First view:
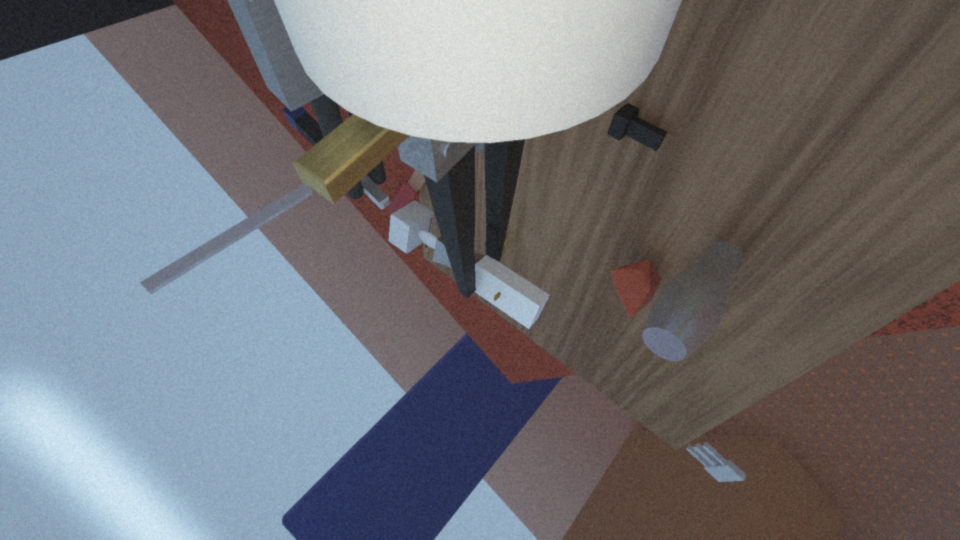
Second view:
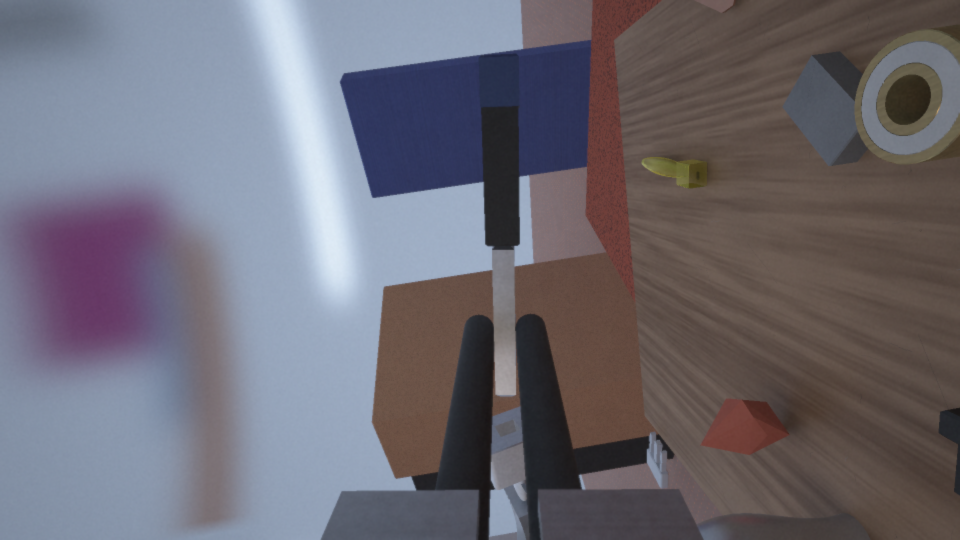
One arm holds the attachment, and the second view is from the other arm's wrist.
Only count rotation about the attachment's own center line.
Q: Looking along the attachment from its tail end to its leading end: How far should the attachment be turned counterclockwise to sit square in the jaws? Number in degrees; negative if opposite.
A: 21
